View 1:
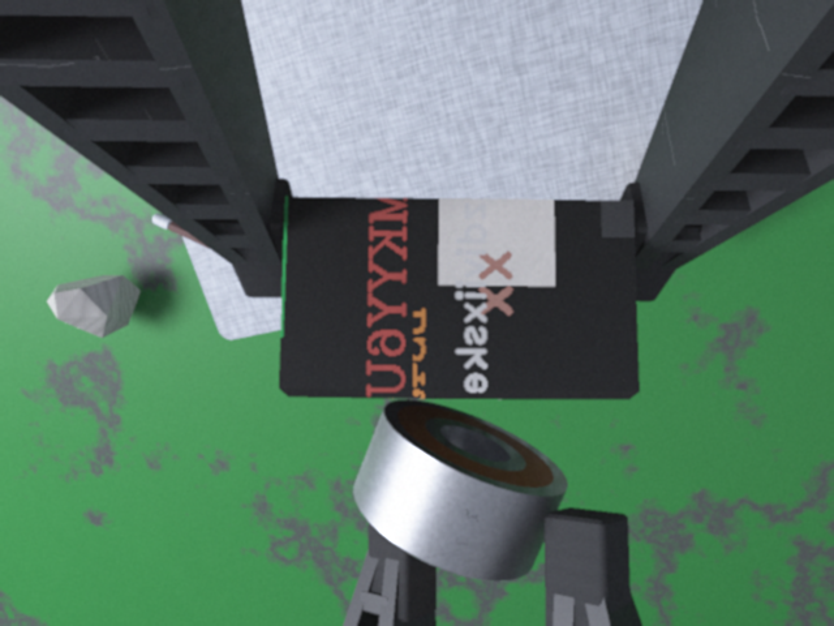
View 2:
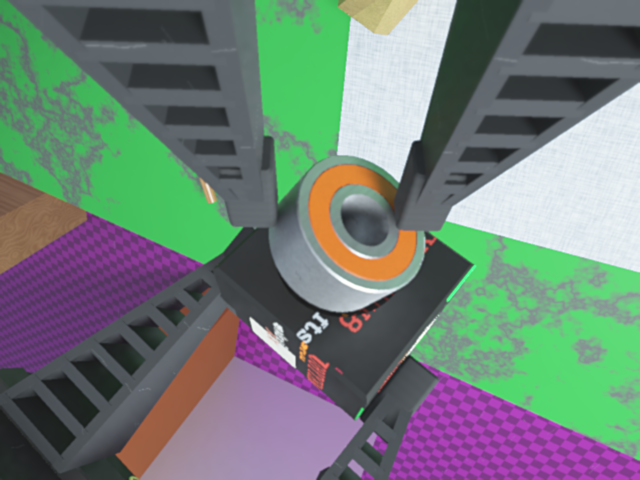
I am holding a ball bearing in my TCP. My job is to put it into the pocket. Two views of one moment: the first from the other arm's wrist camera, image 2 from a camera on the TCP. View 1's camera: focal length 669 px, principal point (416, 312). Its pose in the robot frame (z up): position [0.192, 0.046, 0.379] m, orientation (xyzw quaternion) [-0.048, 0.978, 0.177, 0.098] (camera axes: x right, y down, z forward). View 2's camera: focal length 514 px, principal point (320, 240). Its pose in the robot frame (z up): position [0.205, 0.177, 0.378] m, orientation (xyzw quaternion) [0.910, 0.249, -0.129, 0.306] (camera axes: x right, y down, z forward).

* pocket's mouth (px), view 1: (466, 398)
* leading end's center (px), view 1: (475, 443)
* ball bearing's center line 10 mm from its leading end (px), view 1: (452, 498)
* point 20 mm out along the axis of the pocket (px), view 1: (466, 523)
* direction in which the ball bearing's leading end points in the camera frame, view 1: [0.36, -0.92, -0.15]
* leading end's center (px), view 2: (332, 245)
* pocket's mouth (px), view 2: (341, 254)
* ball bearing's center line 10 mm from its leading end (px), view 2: (354, 227)
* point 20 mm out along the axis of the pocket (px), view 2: (347, 213)
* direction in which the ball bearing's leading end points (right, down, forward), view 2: [-0.47, 0.38, 0.80]
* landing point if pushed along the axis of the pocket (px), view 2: (330, 258)
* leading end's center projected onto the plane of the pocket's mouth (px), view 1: (475, 398)
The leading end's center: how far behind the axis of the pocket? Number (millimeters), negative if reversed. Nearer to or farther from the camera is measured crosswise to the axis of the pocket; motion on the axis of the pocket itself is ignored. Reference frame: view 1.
-2.4
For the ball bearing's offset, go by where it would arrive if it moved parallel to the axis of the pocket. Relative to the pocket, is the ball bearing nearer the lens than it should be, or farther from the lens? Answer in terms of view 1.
Nearer
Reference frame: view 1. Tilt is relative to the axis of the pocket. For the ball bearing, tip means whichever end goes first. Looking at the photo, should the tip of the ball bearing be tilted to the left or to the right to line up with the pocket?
To the left.
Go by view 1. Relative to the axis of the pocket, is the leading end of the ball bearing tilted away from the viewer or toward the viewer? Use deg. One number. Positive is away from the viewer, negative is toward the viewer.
-15
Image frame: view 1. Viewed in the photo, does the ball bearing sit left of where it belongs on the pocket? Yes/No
No
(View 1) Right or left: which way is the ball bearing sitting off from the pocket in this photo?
right
